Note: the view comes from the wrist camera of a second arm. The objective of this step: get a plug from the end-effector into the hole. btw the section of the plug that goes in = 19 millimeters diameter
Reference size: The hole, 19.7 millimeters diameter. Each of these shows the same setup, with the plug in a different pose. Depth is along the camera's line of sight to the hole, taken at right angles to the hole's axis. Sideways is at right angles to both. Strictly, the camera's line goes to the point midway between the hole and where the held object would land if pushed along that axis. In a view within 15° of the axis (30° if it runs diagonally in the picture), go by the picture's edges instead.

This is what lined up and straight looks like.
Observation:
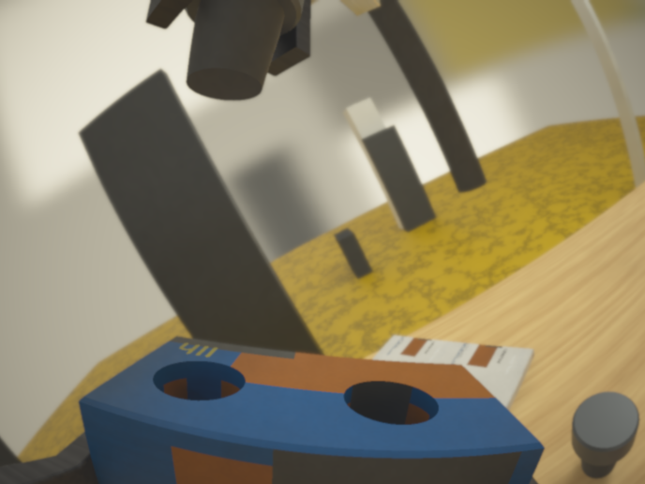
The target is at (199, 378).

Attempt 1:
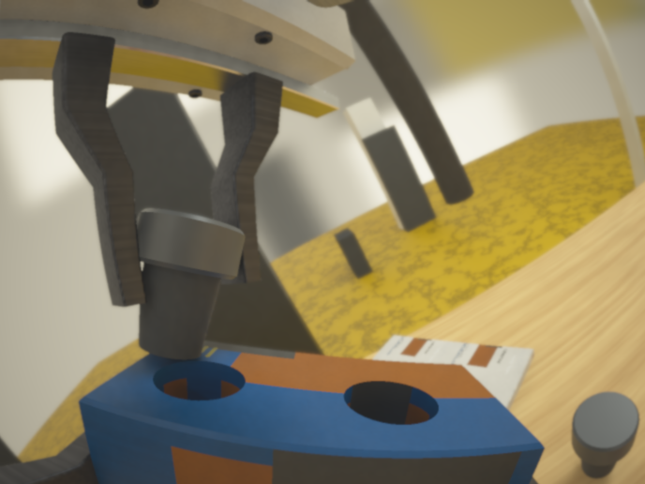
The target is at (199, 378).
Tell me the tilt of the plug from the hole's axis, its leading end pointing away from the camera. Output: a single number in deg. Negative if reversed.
-5
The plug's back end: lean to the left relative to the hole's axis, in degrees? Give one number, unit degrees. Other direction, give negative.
-9
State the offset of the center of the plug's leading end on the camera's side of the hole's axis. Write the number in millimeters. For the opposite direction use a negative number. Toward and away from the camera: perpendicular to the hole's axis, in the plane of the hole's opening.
-13.8
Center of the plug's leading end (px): (169, 348)
